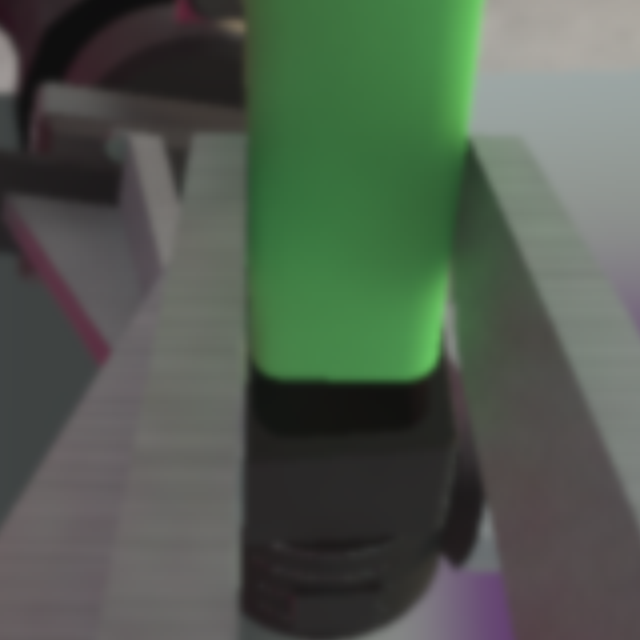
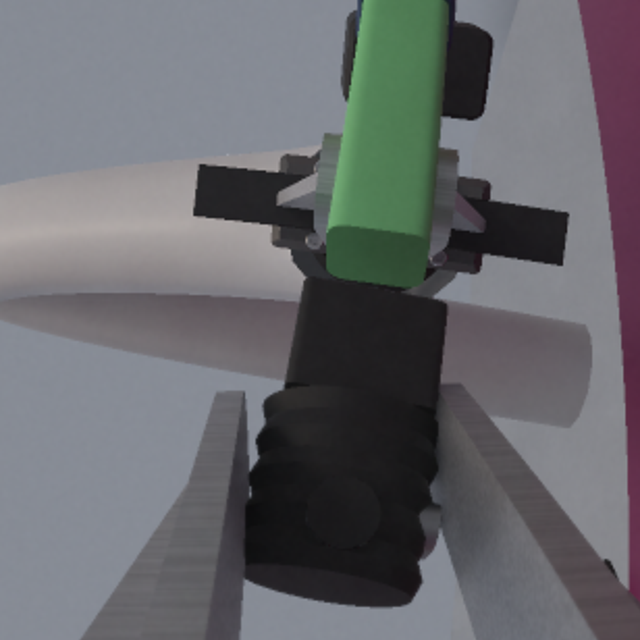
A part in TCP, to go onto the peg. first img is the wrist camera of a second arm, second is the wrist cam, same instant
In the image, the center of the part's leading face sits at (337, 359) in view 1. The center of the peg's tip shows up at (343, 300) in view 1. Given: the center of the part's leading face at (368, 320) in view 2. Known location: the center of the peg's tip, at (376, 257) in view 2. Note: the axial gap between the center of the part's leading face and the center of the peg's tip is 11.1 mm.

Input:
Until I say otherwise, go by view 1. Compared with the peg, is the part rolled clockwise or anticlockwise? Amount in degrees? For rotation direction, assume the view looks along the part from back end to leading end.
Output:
5° clockwise
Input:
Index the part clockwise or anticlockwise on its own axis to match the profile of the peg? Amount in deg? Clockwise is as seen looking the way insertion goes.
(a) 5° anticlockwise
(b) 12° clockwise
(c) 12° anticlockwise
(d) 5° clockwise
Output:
a
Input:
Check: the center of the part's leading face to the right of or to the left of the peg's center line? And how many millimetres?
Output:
0.2 mm left
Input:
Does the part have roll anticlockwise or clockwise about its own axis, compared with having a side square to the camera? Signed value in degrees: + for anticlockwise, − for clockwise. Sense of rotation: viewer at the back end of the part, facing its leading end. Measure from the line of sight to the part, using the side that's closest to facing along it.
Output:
-8
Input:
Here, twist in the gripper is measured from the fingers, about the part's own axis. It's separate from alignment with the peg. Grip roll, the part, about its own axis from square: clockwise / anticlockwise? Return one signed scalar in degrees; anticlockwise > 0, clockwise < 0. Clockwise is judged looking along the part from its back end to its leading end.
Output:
-4
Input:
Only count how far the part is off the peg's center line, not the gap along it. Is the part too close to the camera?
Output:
No.
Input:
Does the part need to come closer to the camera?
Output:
Yes.
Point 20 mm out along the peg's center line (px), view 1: (335, 432)
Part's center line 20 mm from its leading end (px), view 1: (330, 476)
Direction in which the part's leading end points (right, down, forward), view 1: [-0.09, -0.63, -0.77]
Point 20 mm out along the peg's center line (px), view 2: (357, 386)
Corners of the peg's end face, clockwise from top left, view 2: (326, 222), (432, 236), (421, 290), (326, 276)
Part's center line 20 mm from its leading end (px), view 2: (346, 461)
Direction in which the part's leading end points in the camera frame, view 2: [0.21, -0.90, 0.37]
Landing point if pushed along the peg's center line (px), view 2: (377, 251)
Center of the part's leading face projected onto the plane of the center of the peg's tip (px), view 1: (342, 282)
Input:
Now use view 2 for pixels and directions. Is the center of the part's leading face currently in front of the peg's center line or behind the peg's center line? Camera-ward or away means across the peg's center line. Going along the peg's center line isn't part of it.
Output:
In front
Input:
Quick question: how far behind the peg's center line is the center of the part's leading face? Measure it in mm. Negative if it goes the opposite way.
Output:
-1.8
